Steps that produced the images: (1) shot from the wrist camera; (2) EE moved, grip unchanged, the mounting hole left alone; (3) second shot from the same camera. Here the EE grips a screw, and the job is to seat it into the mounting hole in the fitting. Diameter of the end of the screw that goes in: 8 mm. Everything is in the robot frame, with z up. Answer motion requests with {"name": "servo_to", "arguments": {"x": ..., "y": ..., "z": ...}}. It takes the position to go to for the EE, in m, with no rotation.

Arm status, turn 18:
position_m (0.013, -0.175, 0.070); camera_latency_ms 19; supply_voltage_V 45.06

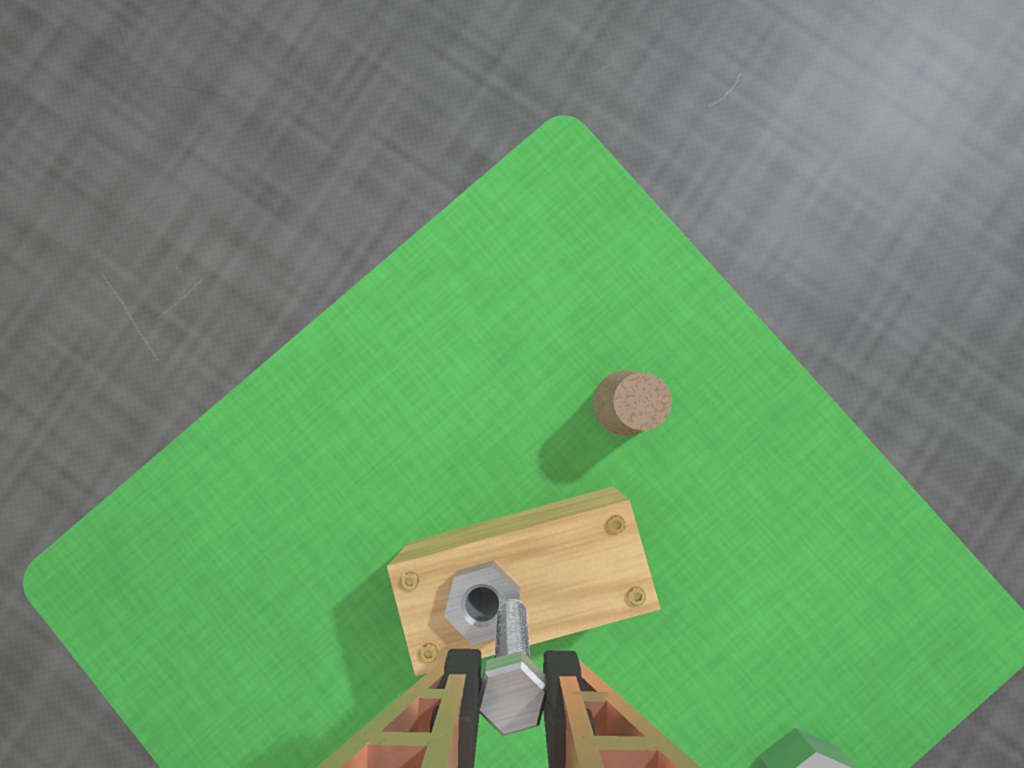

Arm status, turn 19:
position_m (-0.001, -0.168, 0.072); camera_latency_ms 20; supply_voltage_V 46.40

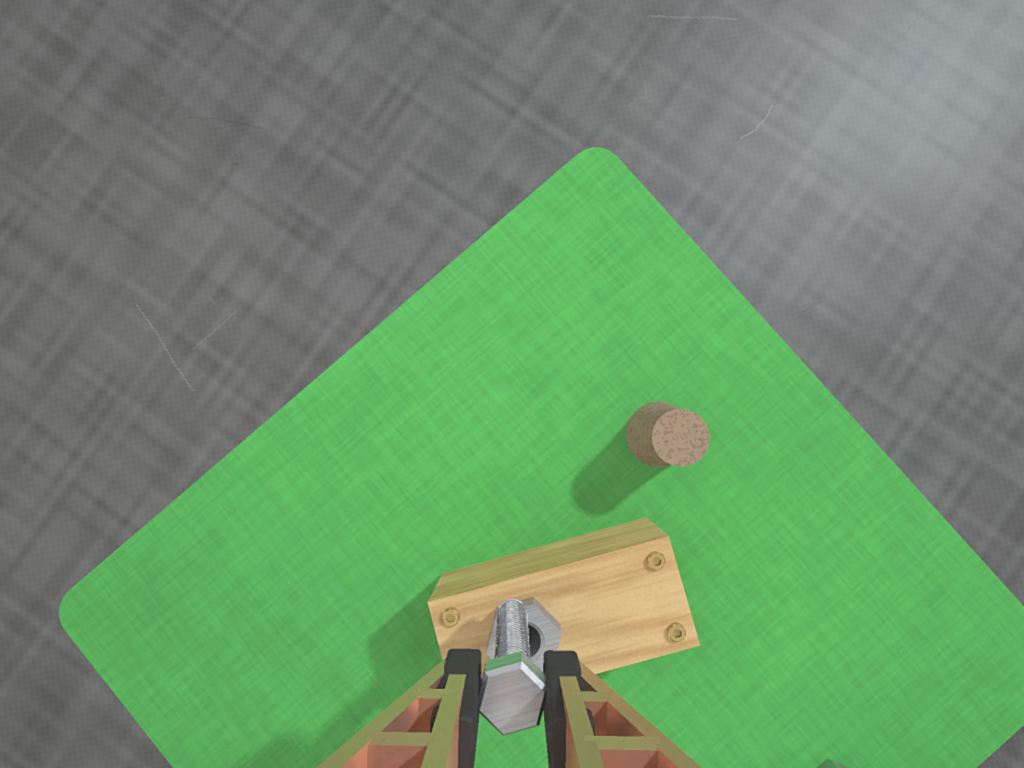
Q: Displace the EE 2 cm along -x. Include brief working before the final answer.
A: Now at (-0.001, -0.168, 0.072)
Move by (-0.020, 0.000, 0.000)
x: -0.001 - 0.020 = -0.021
y: -0.168 + 0.000 = -0.168
z: 0.072 + 0.000 = 0.072
Final answer: {"name": "servo_to", "arguments": {"x": -0.021, "y": -0.168, "z": 0.072}}
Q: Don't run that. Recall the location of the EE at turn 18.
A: (0.013, -0.175, 0.070)
